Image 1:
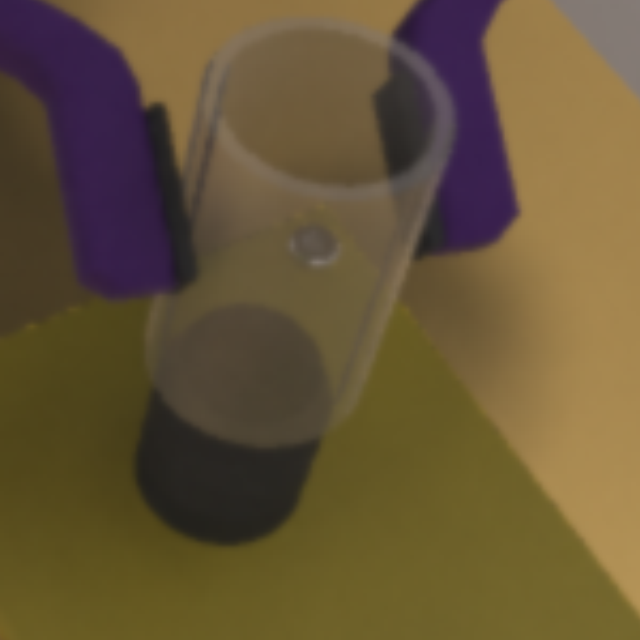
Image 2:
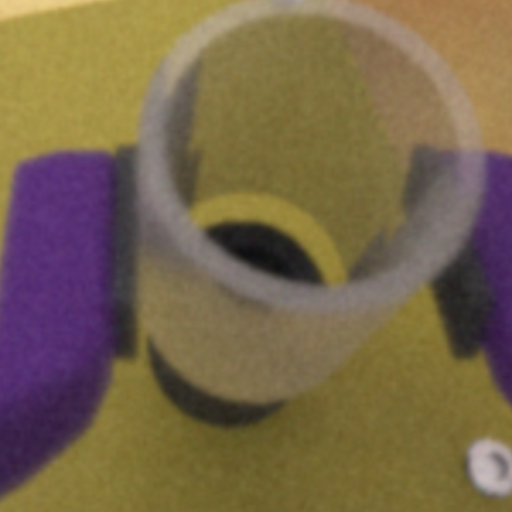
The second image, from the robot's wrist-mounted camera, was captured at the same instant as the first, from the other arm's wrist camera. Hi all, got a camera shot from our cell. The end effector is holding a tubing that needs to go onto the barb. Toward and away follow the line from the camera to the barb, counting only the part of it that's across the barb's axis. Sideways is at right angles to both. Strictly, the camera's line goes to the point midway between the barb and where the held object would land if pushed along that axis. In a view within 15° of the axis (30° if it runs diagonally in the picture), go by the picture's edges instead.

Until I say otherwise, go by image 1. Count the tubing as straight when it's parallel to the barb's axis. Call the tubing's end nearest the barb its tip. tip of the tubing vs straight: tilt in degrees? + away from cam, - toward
-4°
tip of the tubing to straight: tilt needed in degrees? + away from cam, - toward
+4°
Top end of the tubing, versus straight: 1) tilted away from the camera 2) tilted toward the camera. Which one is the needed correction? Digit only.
2
